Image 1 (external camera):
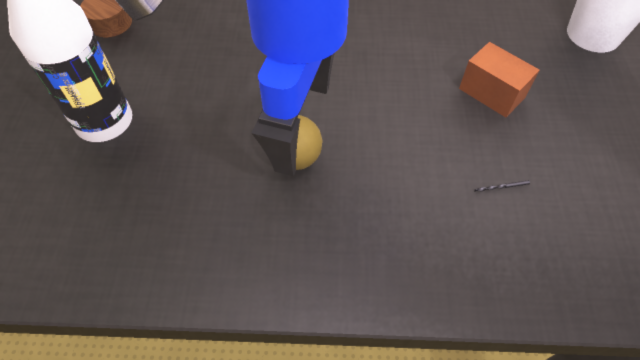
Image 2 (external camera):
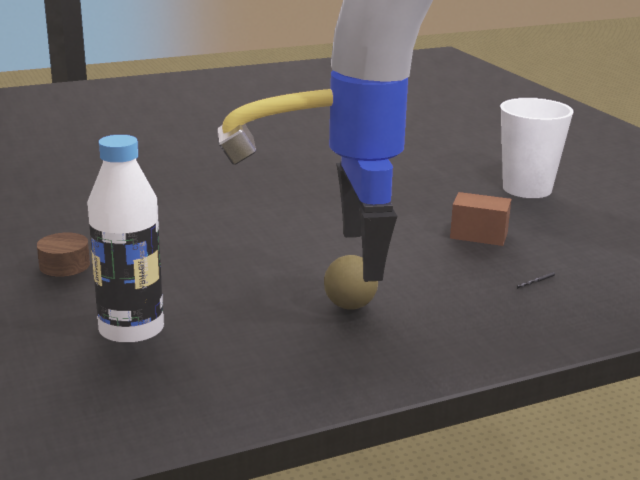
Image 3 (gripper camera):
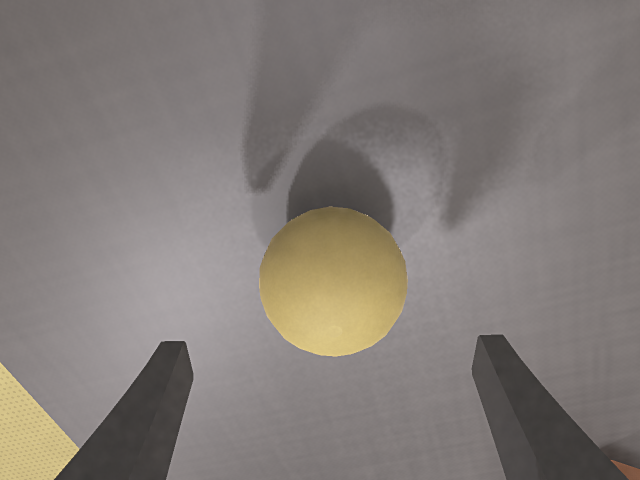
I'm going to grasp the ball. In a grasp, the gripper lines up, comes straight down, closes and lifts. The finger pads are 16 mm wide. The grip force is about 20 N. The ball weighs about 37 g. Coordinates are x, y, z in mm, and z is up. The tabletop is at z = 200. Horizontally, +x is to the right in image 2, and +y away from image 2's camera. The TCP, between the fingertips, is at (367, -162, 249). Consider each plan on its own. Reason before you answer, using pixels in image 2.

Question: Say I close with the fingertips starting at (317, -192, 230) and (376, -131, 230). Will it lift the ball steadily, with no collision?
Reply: Open fingertips: (304, 291) and (369, 261)
Their height above the table: 30 mm
Way in: clear.
The fingers overlap it by 19 mm from their tips.
Width at the pads: 46 mm
Once gripped, the pads press on it about 15° from head-on.
Weight: about 37 g
Center of mass: (350, 282), 9 mm horizontally from the middle of where it's gripped
The pads can hold that.
Answer: Yes

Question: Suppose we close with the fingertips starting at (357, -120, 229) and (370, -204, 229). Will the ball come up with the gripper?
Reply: Open fingertips: (348, 256) and (366, 299)
Their height above the table: 29 mm
Way in: clear.
The fingers overlap it by 19 mm from their tips.
Width at the pads: 47 mm
Once gripped, the pads press on it about 10° from head-on.
Weight: about 37 g
Center of mass: (350, 282), 5 mm horizontally from the middle of where it's gripped
The pads can hold that.
Answer: Yes.
